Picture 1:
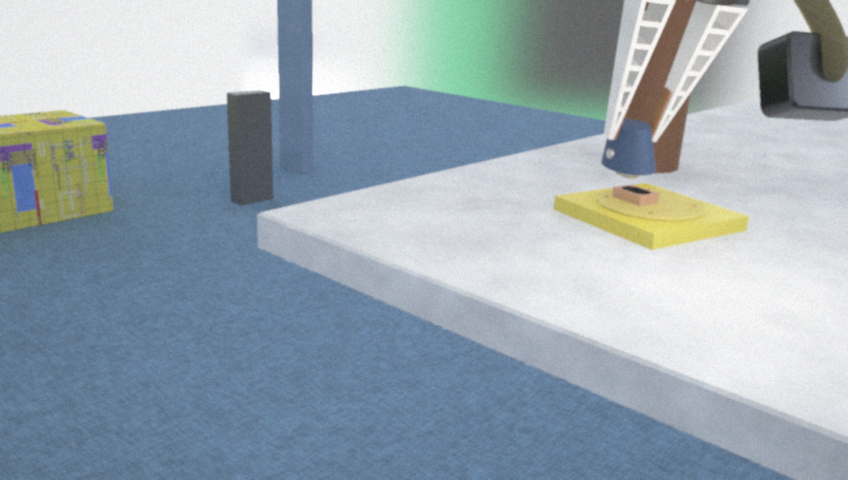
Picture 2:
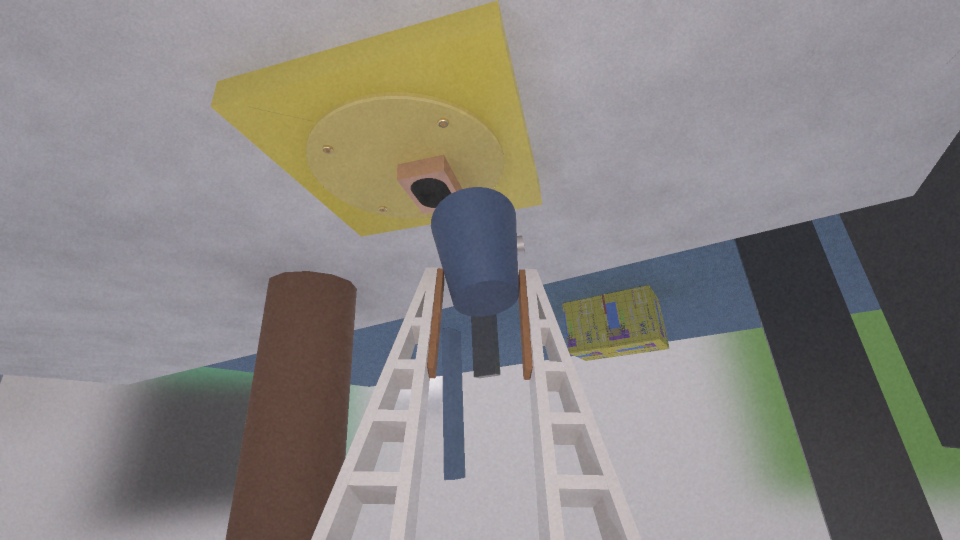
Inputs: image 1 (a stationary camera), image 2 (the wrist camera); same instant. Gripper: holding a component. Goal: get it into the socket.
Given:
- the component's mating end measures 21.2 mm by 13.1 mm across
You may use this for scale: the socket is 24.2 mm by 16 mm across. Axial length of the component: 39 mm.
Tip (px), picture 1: [627, 174]
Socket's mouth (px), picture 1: [636, 190]
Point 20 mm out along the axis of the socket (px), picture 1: [639, 165]
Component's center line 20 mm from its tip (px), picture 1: [629, 148]
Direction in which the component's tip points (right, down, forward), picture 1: [0.04, 0.92, 0.38]
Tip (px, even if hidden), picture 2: [471, 211]
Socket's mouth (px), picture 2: [432, 194]
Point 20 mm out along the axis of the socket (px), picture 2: [432, 234]
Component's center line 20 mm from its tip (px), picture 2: [478, 254]
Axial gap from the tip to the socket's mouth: 15.7 mm
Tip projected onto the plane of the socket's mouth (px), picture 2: [470, 178]
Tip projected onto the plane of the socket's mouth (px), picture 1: [624, 194]
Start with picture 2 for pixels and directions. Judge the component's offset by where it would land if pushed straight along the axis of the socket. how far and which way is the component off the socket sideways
16.2 mm right
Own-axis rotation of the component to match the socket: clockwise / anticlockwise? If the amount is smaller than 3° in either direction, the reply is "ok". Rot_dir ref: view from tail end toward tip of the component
Anticlockwise
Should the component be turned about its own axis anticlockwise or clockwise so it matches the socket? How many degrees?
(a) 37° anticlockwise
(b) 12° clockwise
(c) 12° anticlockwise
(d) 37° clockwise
c
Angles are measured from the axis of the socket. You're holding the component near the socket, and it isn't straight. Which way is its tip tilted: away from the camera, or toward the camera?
away
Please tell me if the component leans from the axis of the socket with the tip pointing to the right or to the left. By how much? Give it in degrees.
5° left
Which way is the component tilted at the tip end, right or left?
Left
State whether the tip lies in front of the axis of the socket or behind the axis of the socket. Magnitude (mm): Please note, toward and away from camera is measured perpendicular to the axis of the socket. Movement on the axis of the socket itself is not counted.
11.2 mm in front
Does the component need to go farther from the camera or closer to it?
Farther from the camera, by 11.2 mm.
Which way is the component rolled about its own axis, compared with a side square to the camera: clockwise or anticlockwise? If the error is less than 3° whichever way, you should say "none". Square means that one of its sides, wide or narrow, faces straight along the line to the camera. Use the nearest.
none
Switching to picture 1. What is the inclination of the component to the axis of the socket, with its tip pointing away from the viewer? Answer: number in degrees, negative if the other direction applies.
4
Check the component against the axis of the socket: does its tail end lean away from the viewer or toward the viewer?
Toward
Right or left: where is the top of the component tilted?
left
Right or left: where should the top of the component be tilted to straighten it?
right
